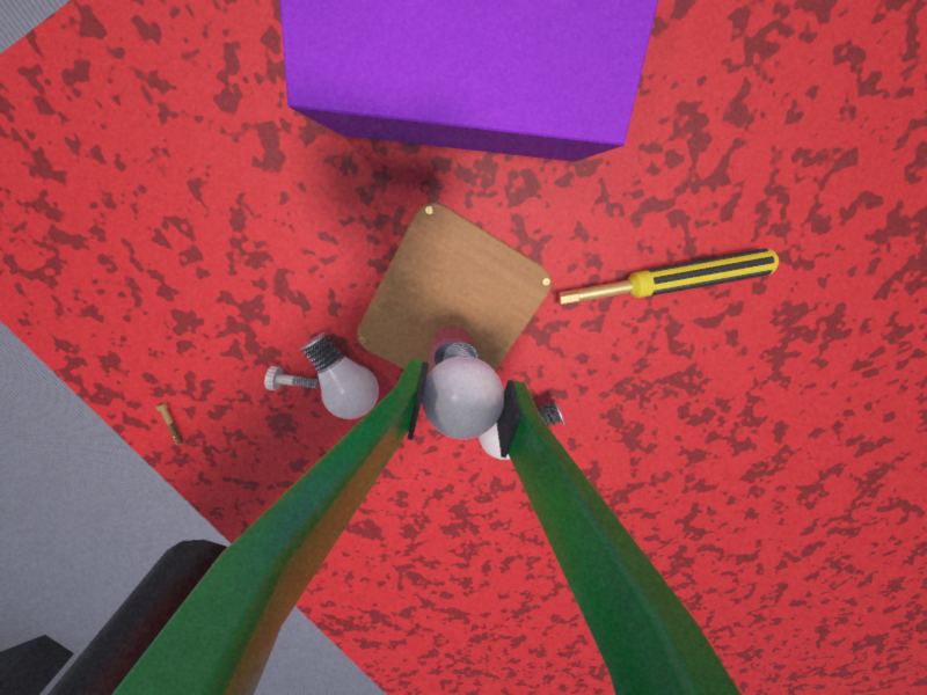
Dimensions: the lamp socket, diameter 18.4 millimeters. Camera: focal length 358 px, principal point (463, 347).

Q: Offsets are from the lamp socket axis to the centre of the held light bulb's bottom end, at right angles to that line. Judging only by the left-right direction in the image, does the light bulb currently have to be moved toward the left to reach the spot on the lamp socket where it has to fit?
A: Yes

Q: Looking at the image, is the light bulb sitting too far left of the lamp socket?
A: No

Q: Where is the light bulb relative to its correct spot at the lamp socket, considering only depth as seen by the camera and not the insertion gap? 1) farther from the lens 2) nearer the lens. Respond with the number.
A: 2

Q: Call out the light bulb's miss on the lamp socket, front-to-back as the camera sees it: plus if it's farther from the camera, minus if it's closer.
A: -7 mm
